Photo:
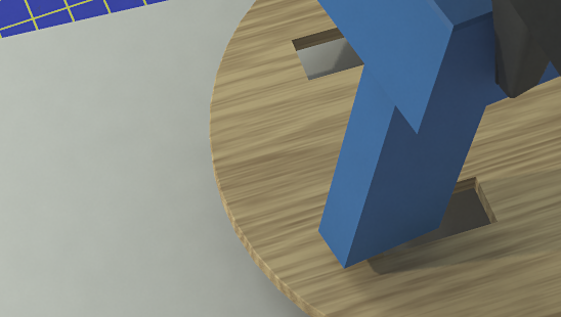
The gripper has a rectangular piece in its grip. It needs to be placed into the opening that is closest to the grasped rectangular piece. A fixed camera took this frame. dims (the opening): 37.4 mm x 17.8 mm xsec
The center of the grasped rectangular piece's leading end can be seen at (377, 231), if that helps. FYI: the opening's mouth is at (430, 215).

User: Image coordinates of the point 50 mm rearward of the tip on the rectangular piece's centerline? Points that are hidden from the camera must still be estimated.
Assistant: (410, 133)

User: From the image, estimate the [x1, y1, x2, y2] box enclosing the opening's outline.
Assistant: [364, 176, 497, 255]

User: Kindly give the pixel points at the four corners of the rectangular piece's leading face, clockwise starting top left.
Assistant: (322, 234), (410, 197), (432, 228), (344, 266)

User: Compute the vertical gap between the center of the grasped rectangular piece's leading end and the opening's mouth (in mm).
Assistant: 2.9 mm

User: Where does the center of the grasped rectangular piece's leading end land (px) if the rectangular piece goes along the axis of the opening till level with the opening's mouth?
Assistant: (377, 236)

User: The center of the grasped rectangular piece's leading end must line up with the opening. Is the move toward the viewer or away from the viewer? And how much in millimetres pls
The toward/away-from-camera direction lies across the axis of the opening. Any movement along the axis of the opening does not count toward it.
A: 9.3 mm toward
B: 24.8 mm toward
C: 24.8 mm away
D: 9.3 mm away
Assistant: D

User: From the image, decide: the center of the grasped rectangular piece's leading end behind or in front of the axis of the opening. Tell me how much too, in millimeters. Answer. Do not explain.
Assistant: In front, 9.3 mm

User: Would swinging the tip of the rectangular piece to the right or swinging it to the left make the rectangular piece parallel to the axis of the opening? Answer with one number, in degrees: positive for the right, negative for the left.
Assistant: 8

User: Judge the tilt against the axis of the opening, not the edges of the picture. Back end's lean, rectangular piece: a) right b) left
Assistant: a

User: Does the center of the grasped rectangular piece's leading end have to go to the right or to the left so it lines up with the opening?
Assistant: Right

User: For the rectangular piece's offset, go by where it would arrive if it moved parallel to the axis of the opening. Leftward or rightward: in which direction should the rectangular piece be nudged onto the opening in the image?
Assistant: Rightward

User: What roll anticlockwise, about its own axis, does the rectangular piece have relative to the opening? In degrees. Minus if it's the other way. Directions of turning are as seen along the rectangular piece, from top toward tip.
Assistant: 12

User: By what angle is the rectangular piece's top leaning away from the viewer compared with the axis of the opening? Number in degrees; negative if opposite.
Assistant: 4

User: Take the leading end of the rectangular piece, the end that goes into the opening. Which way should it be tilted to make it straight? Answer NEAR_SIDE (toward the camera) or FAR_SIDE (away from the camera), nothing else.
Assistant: FAR_SIDE

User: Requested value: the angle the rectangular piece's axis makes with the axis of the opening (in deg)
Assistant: 9°
